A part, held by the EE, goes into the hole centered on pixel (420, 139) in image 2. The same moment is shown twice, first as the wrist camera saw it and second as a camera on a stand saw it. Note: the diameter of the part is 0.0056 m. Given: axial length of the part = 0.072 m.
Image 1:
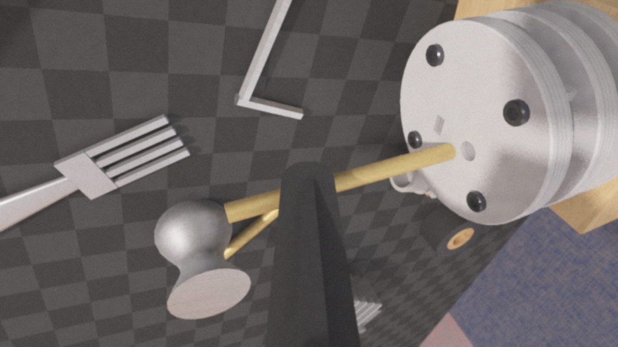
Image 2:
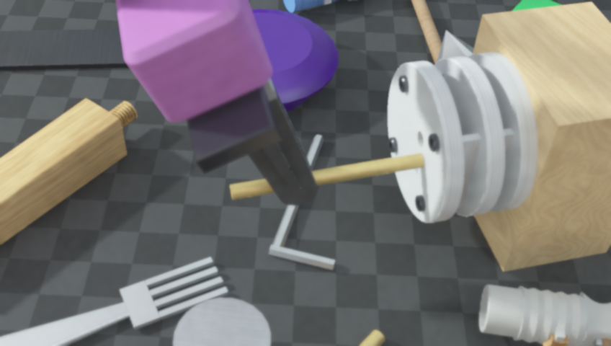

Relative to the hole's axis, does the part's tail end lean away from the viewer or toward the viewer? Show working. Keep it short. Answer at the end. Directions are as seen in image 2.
Tip at (421, 160)
50 mm back along its center line: (291, 182)
If it were straight, that would be at (292, 180)
The difference has a component of 0.8 px away from the viewer
At about 0.48 px/mm, that's 0.8 / 0.48 = 1.7 mm
Its tail end leans asin(1.7 / 50) = 2° that way, so its tip points toward the viewer
=> away
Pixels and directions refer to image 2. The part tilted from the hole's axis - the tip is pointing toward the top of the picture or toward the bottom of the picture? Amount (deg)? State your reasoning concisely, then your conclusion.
Tip at (421, 160)
50 mm back along its center line: (291, 182)
If it were straight, that would be at (292, 180)
The difference has a component of 1.9 px toward the bottom of the picture
At about 2.75 px/mm, that's 1.9 / 2.75 = 0.7 mm
Its tail end leans asin(0.7 / 50) = 1° that way, so its tip points toward the top of the picture
=> up, 1°
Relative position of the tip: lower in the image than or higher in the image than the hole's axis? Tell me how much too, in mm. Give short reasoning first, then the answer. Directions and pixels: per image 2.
Tip at (421, 160), hole at (420, 139)
Gap along the axis ≈ 0.3 mm
Pushed straight in, it lands at (422, 160)
Its miss has a component of 21.0 px toward the bottom of the picture
Scale that way ≈ 2.67 px/mm
Offset = 21.0 / 2.67 = 7.9 mm
=> lower, 7.9 mm
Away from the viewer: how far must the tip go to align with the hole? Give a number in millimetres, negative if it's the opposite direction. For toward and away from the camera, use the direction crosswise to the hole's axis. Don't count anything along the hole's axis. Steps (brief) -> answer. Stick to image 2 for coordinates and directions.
Image 2: tip at (421, 160), hole at (420, 139)
Image 1: tip at (449, 151), hole at (467, 151)
Let g be the gap along the axis, d the offset away from image 2's camera, and s the offset downward in image 2
s ≈ 7.9 mm
In image 2 it looks 0.6 mm out along the axis: 0.94 g + 0.34 d = 0.6
In image 1 it looks -1.8 mm across the axis (down is positive): -1.0 d - 0.07 s = -1.8
Solving: g = 0.2 mm, d = 1.2 mm
=> -1.2
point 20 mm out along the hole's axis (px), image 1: (411, 169)
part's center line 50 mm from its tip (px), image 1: (303, 192)
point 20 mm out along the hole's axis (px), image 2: (369, 146)
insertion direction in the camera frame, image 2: [0.97, -0.15, 0.19]
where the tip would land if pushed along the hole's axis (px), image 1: (450, 151)
